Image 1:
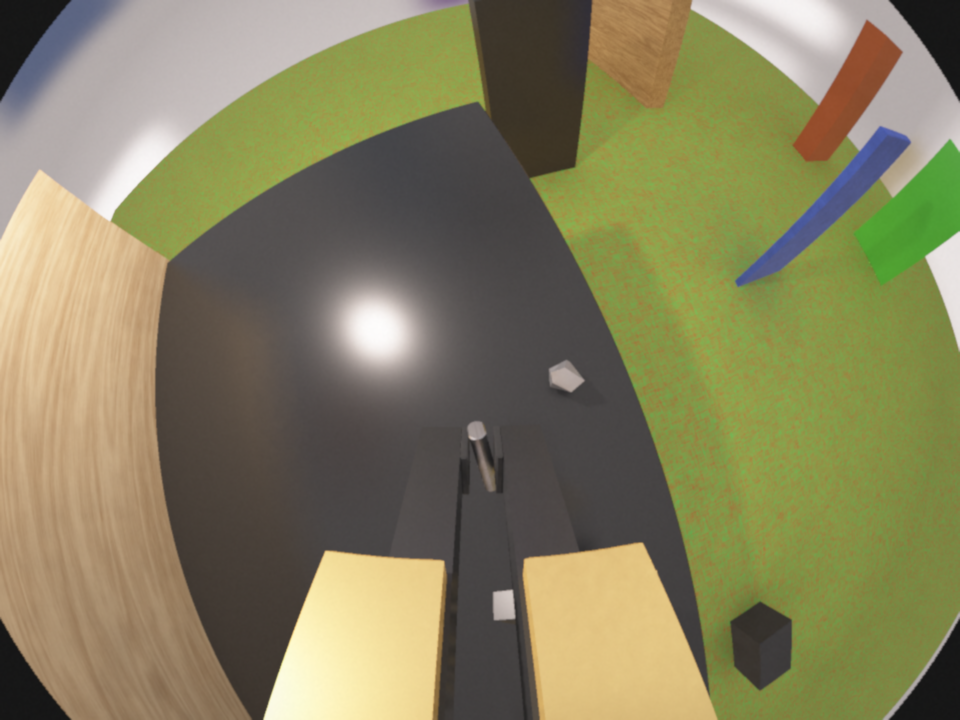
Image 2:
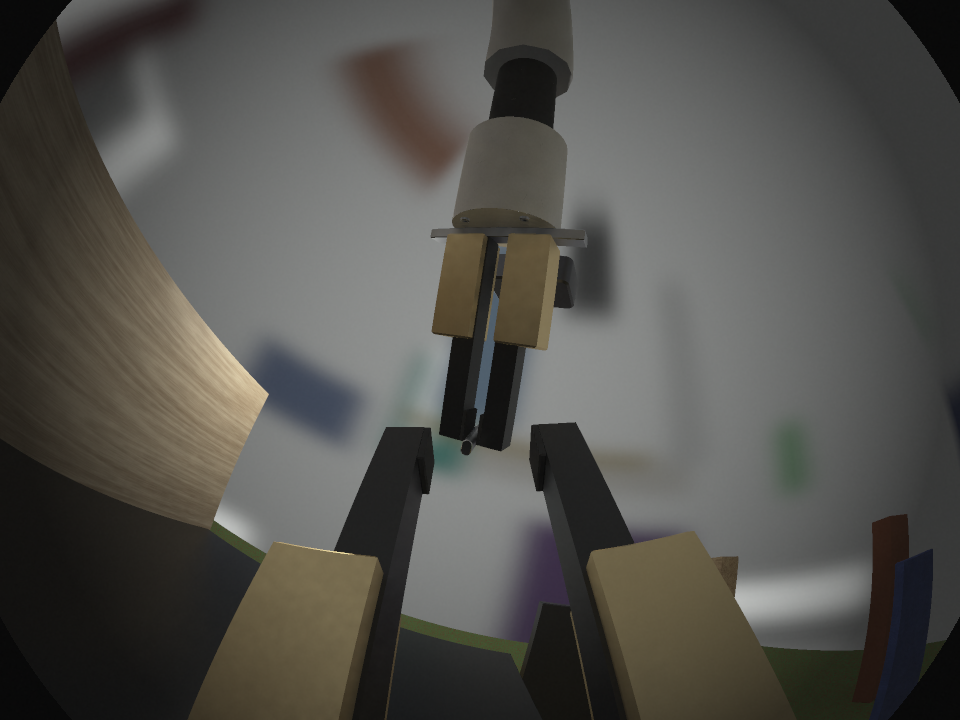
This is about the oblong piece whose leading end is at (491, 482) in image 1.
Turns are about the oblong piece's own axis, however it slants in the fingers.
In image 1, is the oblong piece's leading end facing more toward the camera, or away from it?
away
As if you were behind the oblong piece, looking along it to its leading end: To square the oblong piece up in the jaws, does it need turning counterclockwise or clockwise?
clockwise
